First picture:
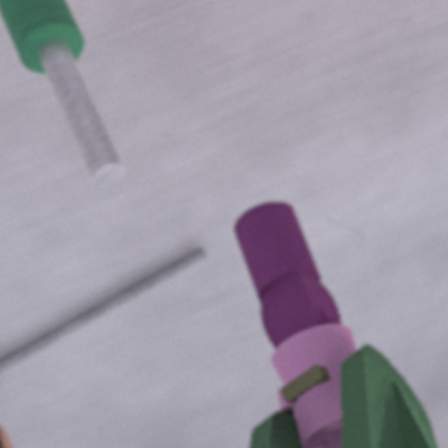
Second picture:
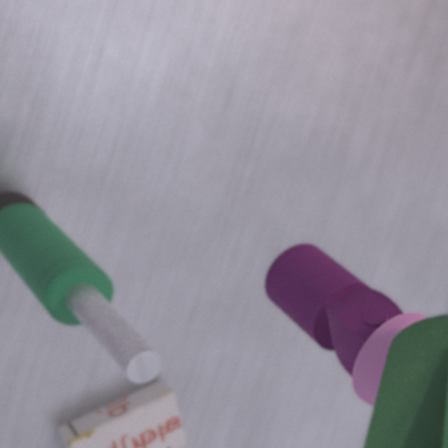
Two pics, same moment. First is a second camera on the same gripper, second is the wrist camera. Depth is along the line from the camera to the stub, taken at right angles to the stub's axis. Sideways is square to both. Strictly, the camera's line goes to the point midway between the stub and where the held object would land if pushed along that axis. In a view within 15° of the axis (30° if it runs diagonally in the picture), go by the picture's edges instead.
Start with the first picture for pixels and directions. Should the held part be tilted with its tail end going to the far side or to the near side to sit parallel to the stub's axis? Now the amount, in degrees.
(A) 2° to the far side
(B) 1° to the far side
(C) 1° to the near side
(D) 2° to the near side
D
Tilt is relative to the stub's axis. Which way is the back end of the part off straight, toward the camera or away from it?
Away from the camera, by 2°.
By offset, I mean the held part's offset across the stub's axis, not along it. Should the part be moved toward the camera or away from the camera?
toward the camera
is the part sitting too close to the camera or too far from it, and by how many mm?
too far from the camera, 15.0 mm
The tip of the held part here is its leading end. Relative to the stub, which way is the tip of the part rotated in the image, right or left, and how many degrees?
Right, 6 degrees
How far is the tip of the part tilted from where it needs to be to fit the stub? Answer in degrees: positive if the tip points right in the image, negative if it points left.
+6°
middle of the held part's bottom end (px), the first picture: [263, 219]
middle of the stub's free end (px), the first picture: [109, 175]
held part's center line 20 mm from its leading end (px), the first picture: [301, 319]
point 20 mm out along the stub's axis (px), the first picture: [152, 270]
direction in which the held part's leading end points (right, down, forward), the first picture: [-0.34, -0.81, 0.47]
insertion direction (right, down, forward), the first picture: [-0.43, -0.76, 0.50]
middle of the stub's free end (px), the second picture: [145, 367]
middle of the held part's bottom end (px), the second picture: [295, 274]
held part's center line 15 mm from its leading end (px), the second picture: [350, 321]
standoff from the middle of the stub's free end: 10.8 mm
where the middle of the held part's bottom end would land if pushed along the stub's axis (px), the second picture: [260, 251]
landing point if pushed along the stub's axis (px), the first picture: [239, 173]
